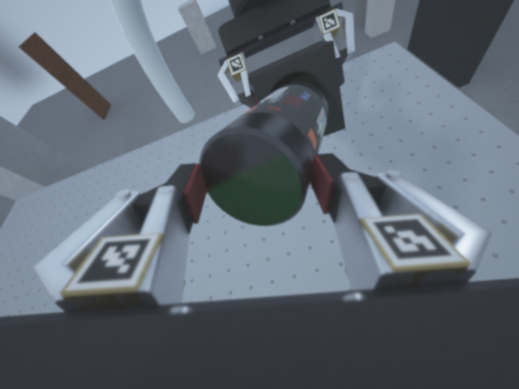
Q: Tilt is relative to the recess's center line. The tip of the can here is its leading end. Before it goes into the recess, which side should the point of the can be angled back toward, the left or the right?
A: It should be angled back toward the left.
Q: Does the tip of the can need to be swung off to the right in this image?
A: No.
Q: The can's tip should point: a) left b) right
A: a
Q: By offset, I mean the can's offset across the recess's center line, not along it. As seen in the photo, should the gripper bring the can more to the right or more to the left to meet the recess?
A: It should bring it more to the right.
